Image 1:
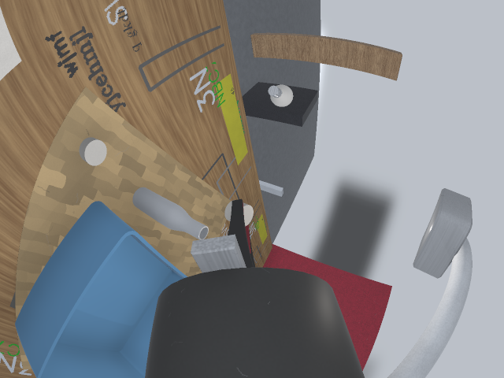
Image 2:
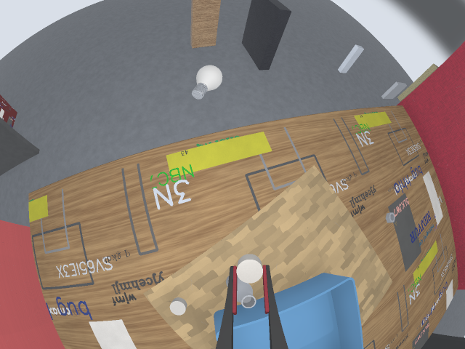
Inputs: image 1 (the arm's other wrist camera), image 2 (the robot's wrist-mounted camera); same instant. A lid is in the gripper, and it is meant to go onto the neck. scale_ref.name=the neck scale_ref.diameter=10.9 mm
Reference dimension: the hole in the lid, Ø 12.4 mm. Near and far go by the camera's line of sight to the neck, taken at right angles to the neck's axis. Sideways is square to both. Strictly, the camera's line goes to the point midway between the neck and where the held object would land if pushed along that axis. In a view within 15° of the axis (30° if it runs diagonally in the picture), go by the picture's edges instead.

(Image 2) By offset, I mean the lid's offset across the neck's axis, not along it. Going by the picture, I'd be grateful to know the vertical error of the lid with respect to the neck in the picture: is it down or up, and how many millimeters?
Up, 29.4 mm

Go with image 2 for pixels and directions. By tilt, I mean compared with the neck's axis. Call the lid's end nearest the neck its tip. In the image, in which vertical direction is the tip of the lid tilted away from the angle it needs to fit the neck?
Up

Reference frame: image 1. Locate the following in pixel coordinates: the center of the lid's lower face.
(232, 210)

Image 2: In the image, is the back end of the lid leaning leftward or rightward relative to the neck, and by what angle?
Leftward, 11°

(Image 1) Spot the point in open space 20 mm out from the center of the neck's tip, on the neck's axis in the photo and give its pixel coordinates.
(227, 245)

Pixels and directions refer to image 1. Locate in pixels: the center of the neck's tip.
(203, 233)

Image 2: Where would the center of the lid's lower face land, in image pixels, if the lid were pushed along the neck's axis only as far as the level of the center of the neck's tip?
(248, 264)

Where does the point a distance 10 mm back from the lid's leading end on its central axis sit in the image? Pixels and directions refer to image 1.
(242, 214)

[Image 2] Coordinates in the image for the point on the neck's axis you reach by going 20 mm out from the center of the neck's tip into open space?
(255, 310)

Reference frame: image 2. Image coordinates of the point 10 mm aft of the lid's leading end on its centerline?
(249, 269)

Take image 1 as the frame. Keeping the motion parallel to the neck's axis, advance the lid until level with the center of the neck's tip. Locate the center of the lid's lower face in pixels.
(227, 208)

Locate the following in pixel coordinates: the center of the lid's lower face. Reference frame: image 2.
(249, 264)

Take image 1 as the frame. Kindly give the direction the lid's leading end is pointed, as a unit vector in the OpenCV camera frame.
[-0.78, -0.23, 0.59]

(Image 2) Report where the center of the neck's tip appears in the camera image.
(248, 301)

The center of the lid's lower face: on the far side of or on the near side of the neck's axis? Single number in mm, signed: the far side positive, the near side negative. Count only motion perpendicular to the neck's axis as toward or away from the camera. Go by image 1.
17.4

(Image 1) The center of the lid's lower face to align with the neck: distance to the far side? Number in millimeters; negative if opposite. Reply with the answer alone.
-17.4
